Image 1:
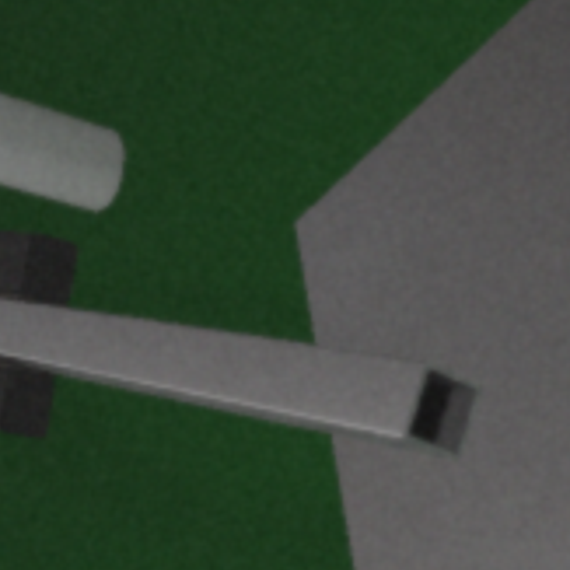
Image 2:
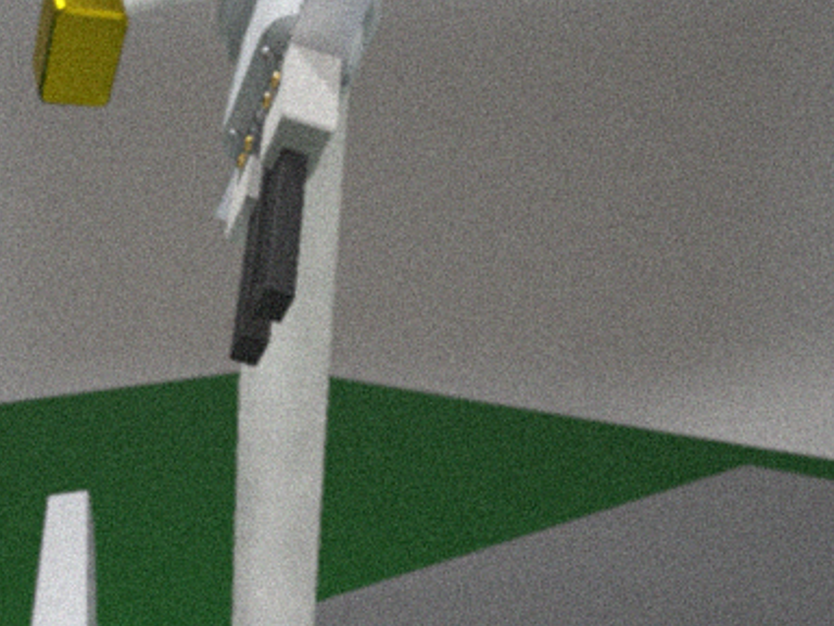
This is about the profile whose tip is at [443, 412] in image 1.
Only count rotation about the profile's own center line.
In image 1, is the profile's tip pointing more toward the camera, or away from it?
toward

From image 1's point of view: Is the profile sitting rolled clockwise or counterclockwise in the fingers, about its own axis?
clockwise
